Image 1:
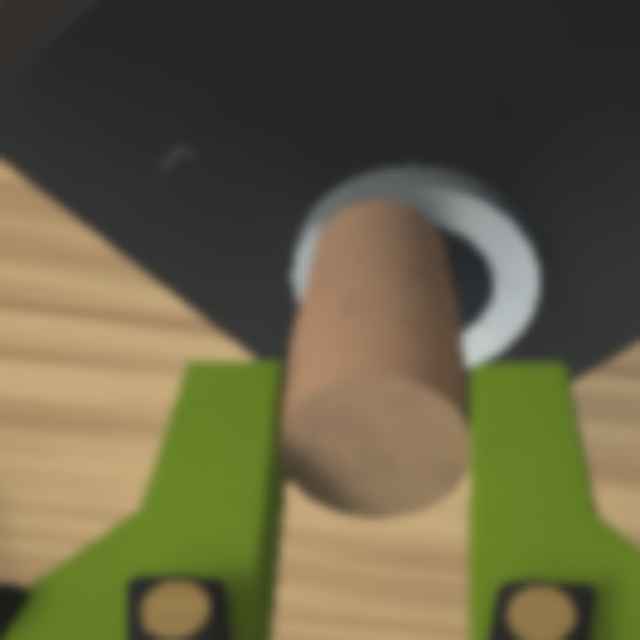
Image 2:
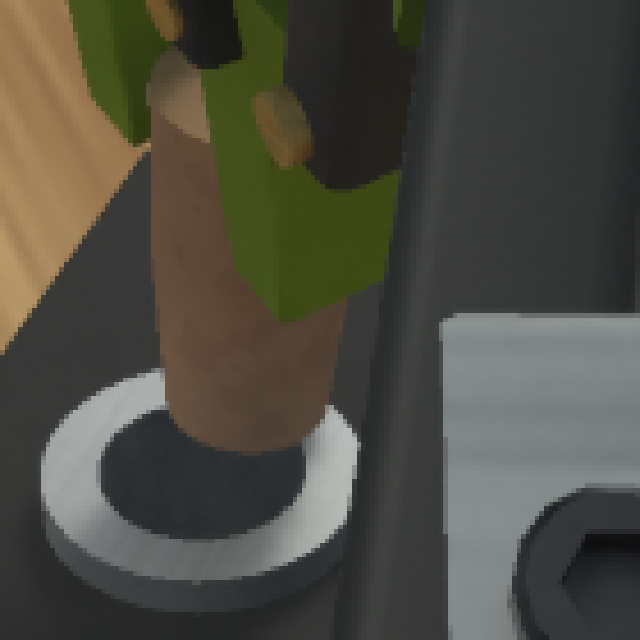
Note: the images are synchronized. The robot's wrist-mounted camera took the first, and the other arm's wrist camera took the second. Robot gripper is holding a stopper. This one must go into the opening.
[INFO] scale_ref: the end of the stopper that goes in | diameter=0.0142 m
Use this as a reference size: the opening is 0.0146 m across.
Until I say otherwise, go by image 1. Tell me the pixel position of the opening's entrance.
(416, 284)
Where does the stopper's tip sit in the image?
(380, 254)
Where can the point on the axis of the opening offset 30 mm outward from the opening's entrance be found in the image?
(403, 523)
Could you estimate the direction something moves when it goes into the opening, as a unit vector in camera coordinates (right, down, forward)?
[0.02, -0.72, 0.69]
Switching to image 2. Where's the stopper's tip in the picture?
(246, 398)
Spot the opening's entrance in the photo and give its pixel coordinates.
(202, 469)
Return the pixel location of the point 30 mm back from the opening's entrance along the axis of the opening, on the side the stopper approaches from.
(190, 102)
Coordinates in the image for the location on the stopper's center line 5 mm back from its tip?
(249, 340)
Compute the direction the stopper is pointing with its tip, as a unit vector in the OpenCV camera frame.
[-0.03, 0.91, 0.42]
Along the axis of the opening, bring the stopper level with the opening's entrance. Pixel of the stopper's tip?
(247, 420)
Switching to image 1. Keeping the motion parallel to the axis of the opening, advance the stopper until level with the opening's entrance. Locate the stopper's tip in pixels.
(381, 240)
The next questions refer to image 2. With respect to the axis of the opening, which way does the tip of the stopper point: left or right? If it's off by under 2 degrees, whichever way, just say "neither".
left
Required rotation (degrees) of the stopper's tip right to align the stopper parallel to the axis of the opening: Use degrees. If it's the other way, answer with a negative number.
+3
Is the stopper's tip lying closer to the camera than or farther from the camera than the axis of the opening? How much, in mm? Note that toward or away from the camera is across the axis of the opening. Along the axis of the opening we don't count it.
farther, 5.0 mm
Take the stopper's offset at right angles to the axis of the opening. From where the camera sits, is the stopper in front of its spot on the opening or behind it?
behind
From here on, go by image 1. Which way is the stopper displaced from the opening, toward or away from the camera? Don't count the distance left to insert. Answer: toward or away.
toward
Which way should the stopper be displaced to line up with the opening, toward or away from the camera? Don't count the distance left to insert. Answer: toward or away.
away
